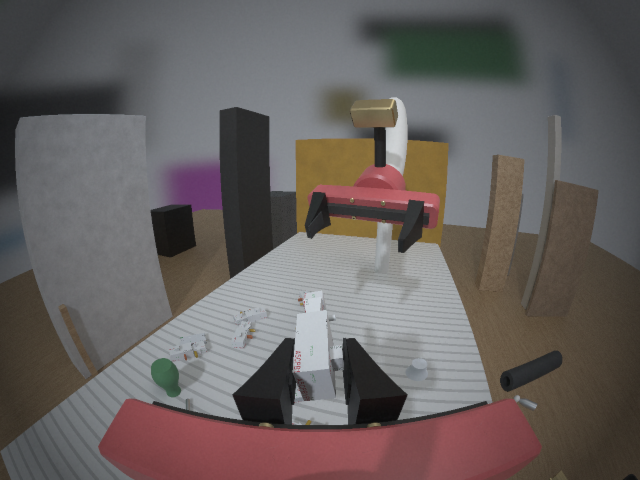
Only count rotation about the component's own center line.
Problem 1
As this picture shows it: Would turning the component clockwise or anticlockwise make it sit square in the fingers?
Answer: Clockwise
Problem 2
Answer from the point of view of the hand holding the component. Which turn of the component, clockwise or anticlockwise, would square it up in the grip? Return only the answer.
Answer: Clockwise
